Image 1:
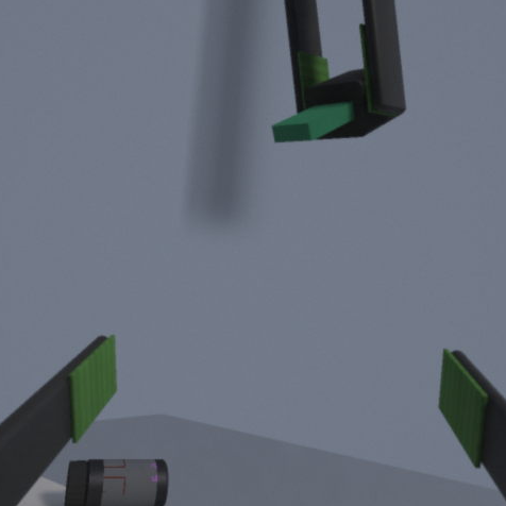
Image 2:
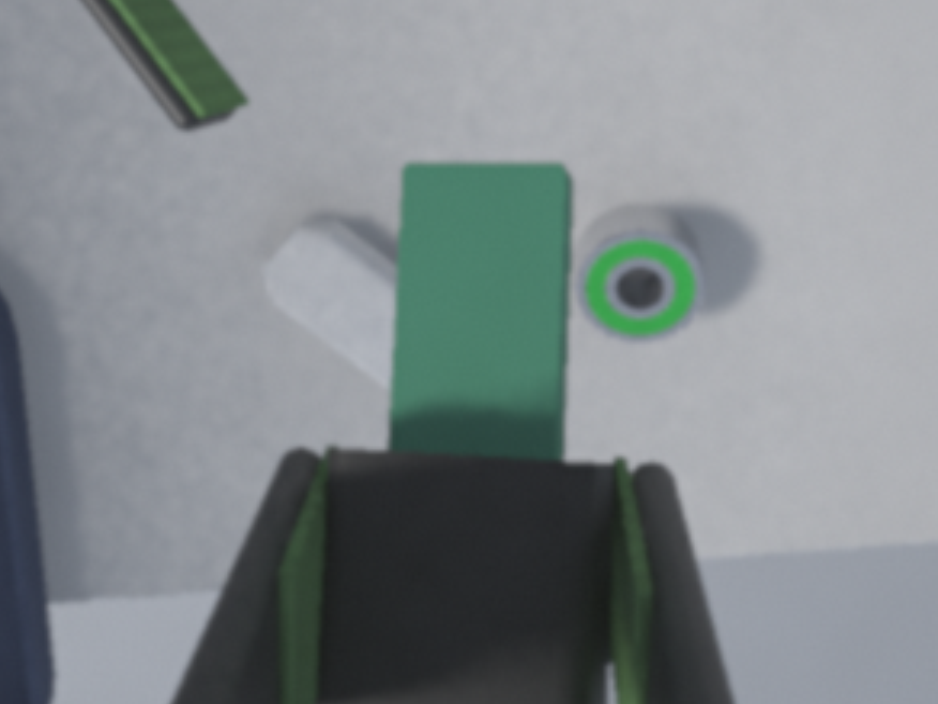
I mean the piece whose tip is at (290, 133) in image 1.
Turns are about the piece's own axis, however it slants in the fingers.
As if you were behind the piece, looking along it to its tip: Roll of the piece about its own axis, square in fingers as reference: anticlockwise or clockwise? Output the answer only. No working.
Anticlockwise
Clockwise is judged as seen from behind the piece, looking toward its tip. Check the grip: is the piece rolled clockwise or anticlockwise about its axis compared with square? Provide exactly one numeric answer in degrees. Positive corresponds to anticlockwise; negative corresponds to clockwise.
10
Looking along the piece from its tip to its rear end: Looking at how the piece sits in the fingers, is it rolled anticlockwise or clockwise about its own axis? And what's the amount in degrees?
10° clockwise
